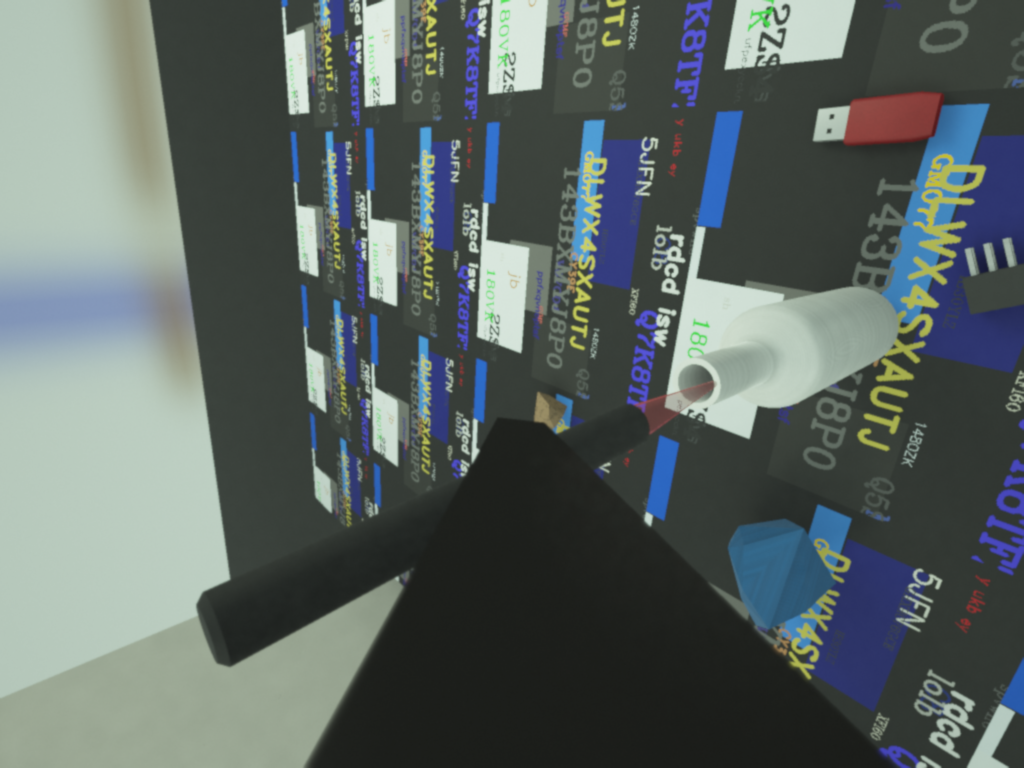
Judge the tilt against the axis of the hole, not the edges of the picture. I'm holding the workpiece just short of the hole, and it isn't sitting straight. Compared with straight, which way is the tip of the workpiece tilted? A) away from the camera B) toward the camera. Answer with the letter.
B

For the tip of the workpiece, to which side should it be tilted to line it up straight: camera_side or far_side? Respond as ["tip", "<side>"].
["tip", "far_side"]

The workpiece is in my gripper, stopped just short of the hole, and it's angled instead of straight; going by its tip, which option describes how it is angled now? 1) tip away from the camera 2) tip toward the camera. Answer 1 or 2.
2

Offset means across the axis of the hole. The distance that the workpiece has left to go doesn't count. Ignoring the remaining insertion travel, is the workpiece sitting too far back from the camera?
No.

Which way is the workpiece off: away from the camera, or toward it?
toward

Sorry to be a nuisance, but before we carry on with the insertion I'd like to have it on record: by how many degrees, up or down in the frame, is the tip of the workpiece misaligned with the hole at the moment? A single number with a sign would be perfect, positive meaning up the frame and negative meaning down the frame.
+3°

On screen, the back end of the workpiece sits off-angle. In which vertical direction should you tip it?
Up

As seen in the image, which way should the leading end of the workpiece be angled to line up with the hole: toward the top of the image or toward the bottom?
bottom
